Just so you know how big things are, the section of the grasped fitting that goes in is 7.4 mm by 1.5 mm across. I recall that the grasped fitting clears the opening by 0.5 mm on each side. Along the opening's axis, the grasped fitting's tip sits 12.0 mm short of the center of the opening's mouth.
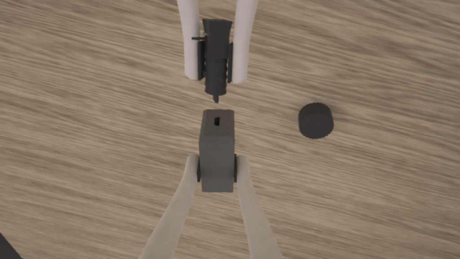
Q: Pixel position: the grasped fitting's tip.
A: [215, 100]

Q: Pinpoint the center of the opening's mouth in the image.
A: [217, 121]

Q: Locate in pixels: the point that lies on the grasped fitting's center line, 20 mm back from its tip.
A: [216, 60]

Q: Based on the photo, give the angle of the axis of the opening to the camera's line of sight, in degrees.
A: 56

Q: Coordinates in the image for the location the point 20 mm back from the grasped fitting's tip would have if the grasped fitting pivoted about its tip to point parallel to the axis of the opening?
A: [214, 62]

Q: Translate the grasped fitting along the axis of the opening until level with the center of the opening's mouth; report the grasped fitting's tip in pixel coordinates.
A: [215, 120]

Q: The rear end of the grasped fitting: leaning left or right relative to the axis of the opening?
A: Right

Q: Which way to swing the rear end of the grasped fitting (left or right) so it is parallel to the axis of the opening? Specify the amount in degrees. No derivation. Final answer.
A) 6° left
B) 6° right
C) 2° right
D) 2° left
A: D

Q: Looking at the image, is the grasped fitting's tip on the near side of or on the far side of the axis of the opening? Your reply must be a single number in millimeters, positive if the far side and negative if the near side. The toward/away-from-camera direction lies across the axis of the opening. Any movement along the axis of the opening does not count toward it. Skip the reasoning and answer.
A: 1

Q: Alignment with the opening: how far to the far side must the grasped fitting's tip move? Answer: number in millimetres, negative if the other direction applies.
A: -1

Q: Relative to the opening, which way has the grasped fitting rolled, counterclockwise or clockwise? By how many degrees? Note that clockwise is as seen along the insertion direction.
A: Can't tell exactly from this view: somewhere between 10° counterclockwise and 40° counterclockwise. I'd look again from closer, or from another side.

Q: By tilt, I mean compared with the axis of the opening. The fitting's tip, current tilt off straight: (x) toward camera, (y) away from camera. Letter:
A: x

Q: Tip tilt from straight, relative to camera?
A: 11° toward the camera.
